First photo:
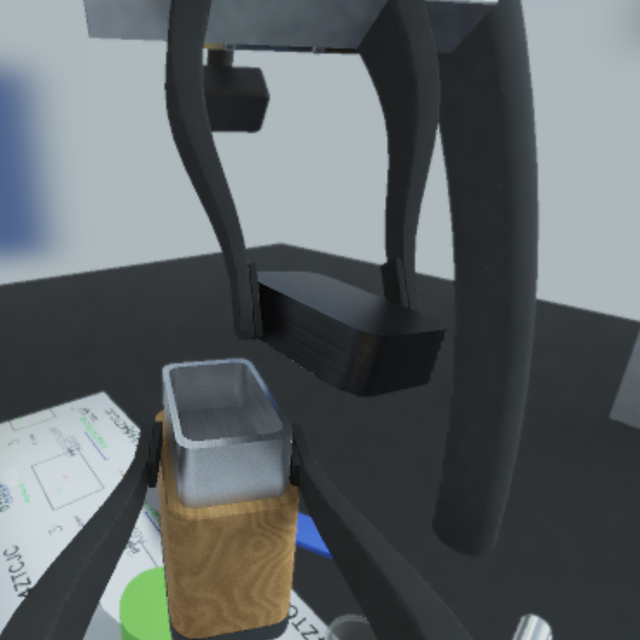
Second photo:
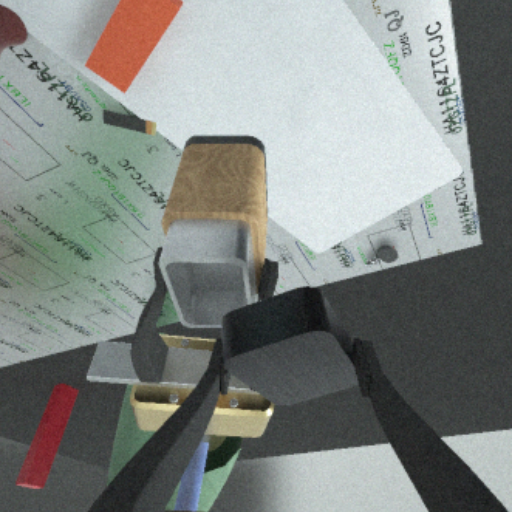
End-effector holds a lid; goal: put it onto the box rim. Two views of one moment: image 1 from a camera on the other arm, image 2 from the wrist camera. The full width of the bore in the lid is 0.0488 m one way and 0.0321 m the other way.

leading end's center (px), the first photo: (324, 347)
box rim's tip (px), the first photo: (219, 395)
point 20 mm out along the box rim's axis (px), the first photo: (220, 333)
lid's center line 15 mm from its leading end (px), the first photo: (337, 300)
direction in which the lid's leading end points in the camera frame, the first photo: [-0.16, 0.94, 0.31]
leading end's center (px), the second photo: (292, 332)
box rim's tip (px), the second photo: (210, 296)
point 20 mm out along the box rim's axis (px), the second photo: (203, 344)
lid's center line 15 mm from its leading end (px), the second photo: (299, 371)
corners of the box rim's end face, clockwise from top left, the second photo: (155, 256), (246, 257), (254, 328), (182, 327)
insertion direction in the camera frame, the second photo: [0.01, -0.75, 0.66]
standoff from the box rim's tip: 14 mm
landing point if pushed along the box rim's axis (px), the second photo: (291, 300)
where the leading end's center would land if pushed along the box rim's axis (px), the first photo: (320, 389)

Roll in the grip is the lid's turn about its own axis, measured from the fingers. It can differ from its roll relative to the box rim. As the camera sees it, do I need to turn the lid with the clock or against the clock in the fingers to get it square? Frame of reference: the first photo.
with

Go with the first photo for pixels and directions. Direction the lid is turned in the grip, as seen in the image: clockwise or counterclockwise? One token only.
counterclockwise

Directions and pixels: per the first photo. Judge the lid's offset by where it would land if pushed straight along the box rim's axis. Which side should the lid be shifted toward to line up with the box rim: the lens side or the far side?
the lens side

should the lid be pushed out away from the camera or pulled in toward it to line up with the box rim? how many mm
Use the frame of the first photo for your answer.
pulled in toward the camera, 9 mm

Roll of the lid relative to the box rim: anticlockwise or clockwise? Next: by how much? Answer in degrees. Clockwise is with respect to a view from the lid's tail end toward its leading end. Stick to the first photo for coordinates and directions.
anticlockwise, 22°

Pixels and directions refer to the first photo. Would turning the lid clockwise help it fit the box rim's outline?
Yes.

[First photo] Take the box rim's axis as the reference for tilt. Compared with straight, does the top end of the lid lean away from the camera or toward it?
away

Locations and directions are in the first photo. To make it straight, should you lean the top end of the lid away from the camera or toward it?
toward

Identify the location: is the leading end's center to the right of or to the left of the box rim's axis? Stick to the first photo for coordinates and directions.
right

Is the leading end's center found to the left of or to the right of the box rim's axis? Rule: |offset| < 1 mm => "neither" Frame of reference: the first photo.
right

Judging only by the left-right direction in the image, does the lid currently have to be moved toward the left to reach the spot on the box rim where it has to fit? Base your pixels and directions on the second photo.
Yes

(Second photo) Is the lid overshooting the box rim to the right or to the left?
right
